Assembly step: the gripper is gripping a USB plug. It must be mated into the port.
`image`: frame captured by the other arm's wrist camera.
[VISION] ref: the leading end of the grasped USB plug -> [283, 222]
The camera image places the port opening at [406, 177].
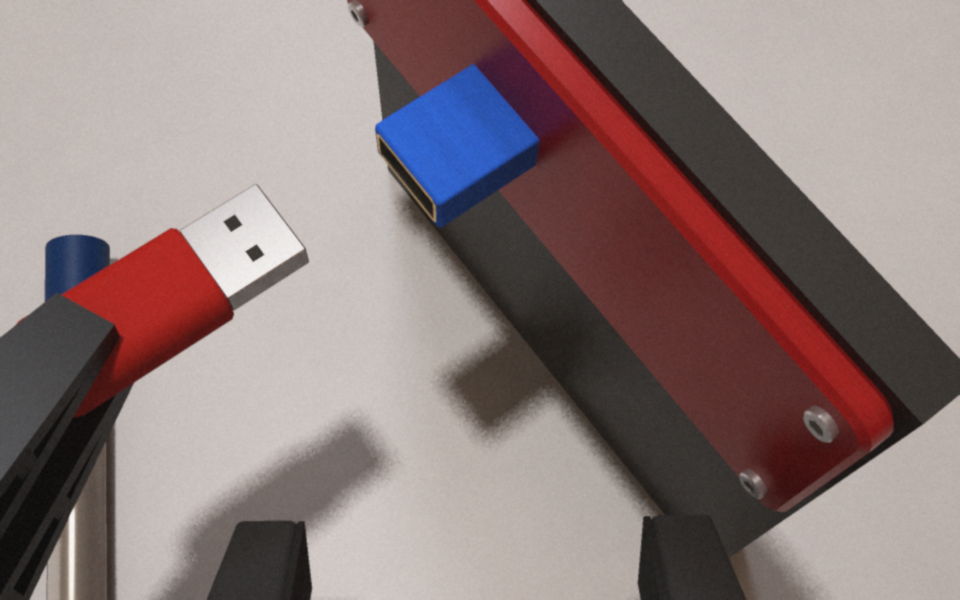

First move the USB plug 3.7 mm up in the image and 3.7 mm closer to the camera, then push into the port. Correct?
Not yet. That move goes the wrong way. Move the USB plug 3.7 mm down in the image and 3.7 mm closer to the camera. Then guide it straight in.
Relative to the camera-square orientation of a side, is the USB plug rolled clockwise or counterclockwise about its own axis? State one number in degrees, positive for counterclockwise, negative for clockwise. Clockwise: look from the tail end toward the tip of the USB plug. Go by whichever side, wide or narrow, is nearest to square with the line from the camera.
26
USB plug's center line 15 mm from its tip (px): [185, 283]
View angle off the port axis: 76°
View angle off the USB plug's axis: 82°
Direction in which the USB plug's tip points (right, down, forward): [0.80, -0.55, 0.25]
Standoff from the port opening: 16.5 mm
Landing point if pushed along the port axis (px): [385, 157]
